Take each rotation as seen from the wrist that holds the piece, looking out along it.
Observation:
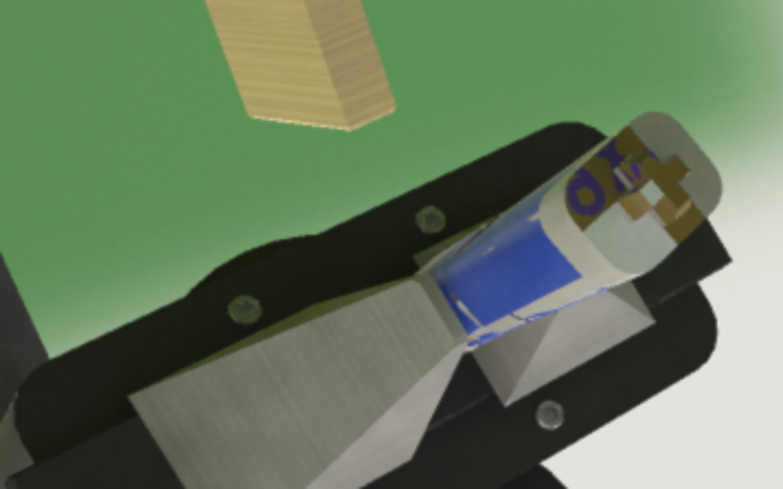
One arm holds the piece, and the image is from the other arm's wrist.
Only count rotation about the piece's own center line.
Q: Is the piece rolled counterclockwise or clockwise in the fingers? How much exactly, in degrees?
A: 13° clockwise
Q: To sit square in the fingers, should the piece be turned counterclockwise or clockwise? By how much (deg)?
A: 13° counterclockwise
